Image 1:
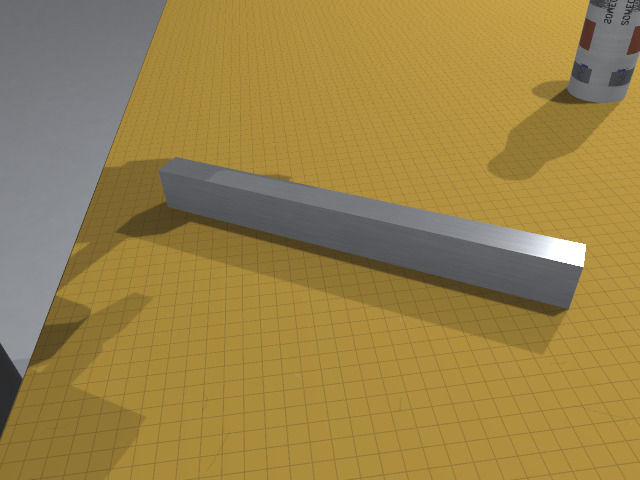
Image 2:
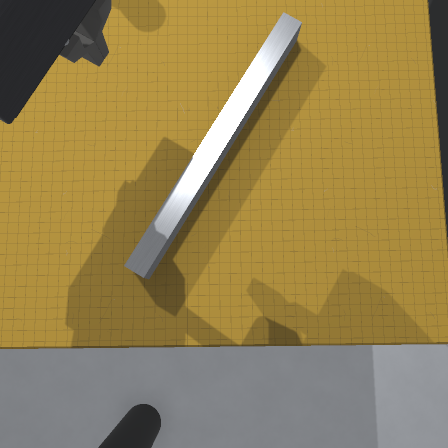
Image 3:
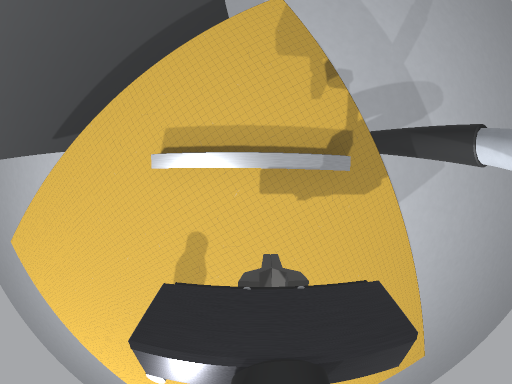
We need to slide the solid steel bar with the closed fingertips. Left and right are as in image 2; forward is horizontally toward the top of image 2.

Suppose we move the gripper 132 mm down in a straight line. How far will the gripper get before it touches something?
All the way
